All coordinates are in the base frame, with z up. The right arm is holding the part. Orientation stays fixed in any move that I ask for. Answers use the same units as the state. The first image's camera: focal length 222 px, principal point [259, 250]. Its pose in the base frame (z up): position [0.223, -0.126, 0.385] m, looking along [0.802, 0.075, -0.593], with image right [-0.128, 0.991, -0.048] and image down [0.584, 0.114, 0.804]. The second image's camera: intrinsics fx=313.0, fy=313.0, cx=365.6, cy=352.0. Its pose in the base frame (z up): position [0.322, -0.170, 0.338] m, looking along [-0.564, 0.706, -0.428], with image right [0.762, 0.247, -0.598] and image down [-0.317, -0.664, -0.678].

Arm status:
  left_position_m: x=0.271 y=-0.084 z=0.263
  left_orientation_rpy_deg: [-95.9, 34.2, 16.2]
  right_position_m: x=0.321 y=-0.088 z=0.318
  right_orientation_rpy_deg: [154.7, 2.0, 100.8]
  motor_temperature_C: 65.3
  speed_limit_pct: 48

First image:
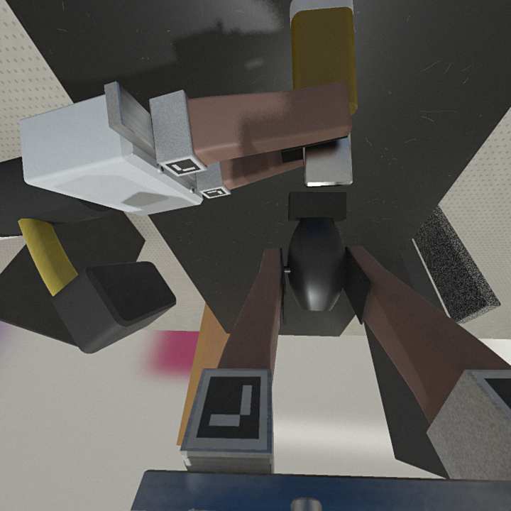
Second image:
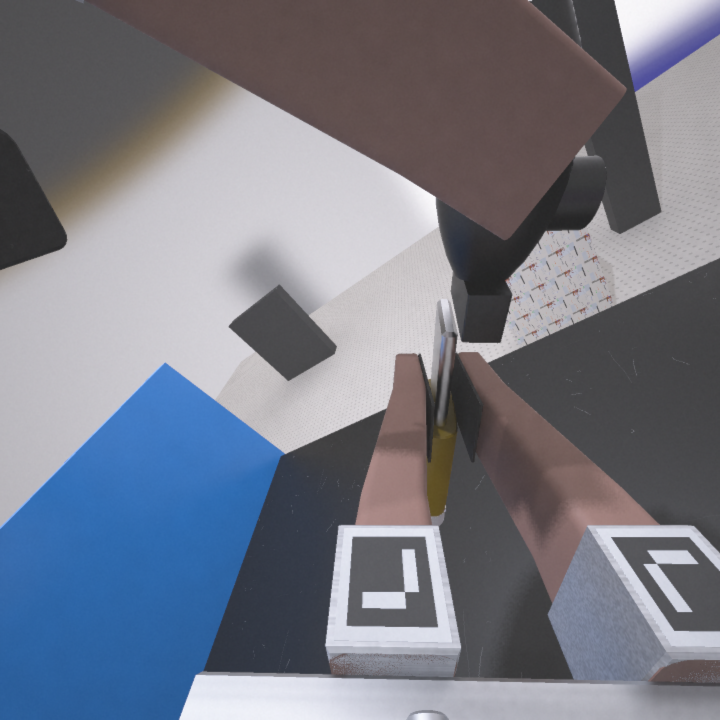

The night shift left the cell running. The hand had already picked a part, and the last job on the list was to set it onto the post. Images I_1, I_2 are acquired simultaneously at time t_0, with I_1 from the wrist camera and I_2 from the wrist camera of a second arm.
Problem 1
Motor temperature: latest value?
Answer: 65.3 C
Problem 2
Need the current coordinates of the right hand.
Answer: x=0.321 y=-0.088 z=0.318
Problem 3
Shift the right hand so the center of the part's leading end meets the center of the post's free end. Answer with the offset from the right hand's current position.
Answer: x=-0.008 y=0.003 z=0.001
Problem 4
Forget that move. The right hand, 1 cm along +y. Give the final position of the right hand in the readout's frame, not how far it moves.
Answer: x=0.321 y=-0.078 z=0.318
